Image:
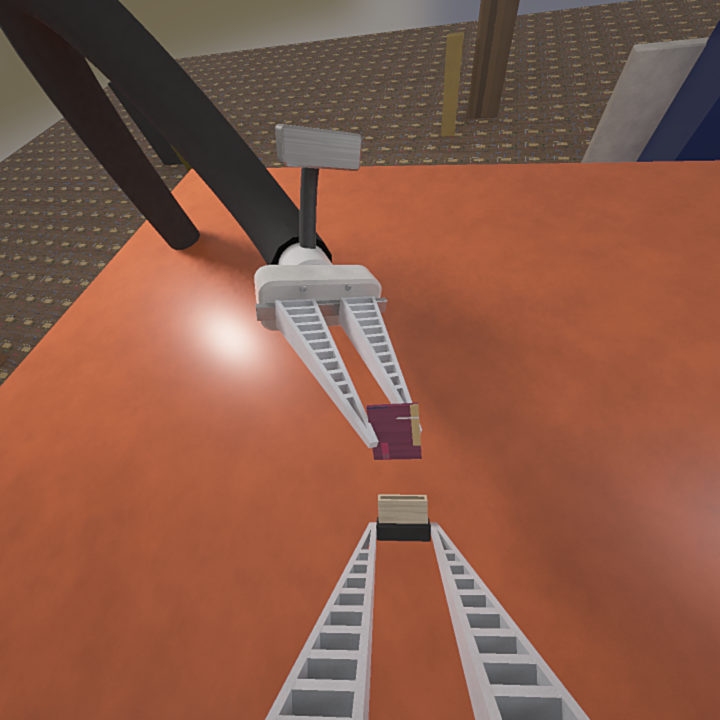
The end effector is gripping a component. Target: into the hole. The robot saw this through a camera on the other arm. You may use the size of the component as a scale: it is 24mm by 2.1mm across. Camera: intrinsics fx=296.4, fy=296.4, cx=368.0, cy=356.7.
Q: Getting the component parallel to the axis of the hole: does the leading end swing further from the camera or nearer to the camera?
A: nearer
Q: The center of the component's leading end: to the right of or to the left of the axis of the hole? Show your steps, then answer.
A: Leading end at [397, 458], hole at [402, 497]
Gap along the axis ≈ 31.0 mm
Pushed straight in, it lands at [399, 514]
Its miss has a component of 3.3 px to the left
Scale that way ≈ 1.85 px/mm
Offset = 3.3 / 1.85 = 1.8 mm
Final answer: left
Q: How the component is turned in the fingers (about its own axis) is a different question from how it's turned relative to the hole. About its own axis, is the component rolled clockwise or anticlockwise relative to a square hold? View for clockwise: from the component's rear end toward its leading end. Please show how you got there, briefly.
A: Across its leading end, its midline runs from [374, 458] to [421, 457]
Square in the fingers, that would run from [376, 467] to [418, 449]
So it's rolled about 29° clockwise
Final answer: clockwise
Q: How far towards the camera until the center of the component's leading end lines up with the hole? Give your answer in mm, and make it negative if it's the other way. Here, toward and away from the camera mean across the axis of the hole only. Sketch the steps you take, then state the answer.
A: Leading end at [397, 458], hole at [402, 497]
Gap along the axis ≈ 31.0 mm
Pushed straight in, it lands at [399, 514]
Its miss has a component of 16.8 px nearer to the camera
Scale that way ≈ 1.17 px/mm
Offset = 16.8 / 1.17 = 14.4 mm
Final answer: -14.4
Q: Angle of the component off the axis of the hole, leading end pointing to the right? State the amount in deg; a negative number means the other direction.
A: 3
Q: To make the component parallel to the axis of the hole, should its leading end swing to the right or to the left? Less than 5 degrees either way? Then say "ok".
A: ok
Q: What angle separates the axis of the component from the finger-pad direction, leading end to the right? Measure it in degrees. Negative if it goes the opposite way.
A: 9
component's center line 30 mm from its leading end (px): [392, 408]
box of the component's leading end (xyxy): [374, 456, 421, 460]
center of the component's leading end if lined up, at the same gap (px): [400, 445]
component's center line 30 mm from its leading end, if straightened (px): [395, 400]
